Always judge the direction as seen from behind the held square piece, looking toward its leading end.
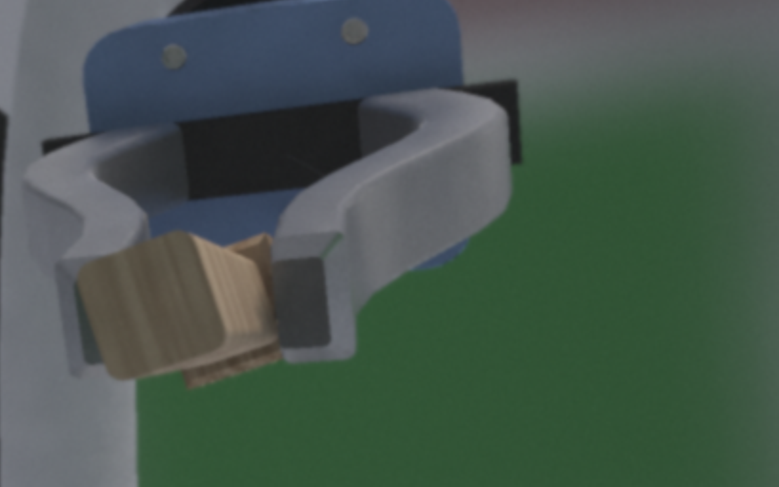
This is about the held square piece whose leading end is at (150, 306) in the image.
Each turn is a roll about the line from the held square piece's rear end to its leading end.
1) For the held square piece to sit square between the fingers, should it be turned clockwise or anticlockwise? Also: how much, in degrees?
14° anticlockwise

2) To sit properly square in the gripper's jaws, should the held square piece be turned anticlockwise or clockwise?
Anticlockwise
